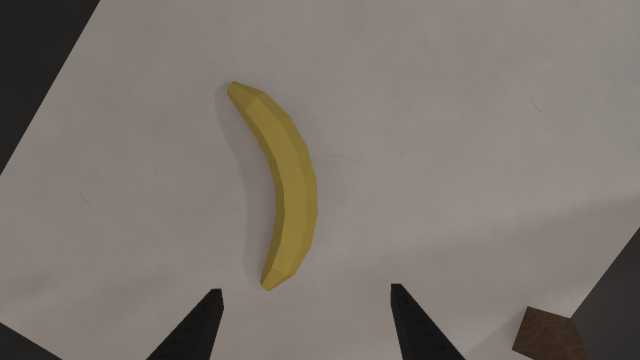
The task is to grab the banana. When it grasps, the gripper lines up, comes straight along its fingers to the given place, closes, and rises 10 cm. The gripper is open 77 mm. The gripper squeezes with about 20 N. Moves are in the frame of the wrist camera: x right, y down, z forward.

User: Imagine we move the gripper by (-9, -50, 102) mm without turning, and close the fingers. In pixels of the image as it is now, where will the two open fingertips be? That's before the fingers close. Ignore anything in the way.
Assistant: (244, 185) and (352, 182)

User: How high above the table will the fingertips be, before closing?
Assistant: 9 mm

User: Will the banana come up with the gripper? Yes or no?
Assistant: Yes

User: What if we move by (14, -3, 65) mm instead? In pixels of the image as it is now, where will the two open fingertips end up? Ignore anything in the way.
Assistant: (270, 262) and (395, 259)

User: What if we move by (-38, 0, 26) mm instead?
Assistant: (162, 284) and (309, 279)
